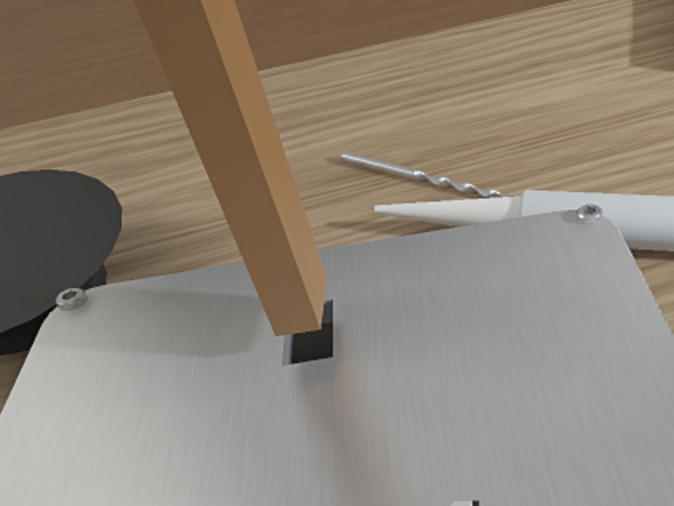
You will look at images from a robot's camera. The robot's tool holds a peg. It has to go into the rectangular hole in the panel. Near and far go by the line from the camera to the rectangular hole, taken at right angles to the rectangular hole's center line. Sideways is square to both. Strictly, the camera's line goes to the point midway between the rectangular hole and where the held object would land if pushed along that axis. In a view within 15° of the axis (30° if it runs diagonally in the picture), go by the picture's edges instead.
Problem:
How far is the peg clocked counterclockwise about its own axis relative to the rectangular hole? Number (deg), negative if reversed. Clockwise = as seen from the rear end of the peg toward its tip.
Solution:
-3
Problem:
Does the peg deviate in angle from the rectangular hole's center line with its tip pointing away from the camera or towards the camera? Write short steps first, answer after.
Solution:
If it were straight, the peg would be seen about 54° from end-on
It's seen about 57° from end-on
Its rear end leans 57 - 54 = 3° away from the camera, so its tip points towards the camera
Answer: towards
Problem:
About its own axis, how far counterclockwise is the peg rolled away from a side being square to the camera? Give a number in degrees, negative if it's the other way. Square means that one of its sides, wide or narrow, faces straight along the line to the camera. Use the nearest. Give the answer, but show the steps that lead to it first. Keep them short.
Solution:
Across its tip, its midline runs from [280, 309] to [323, 302]
Square to the camera, that would run from [281, 312] to [323, 299]
So it's rolled about 17° clockwise
Answer: -17
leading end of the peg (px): [302, 306]
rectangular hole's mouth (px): [308, 331]
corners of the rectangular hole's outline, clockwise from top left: [286, 307], [333, 299], [332, 357], [281, 366]
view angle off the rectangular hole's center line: 52 degrees
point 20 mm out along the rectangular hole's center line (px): [280, 253]
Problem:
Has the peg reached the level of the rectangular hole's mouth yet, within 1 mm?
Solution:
no
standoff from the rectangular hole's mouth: 6.7 mm
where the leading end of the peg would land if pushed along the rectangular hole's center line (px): [311, 330]
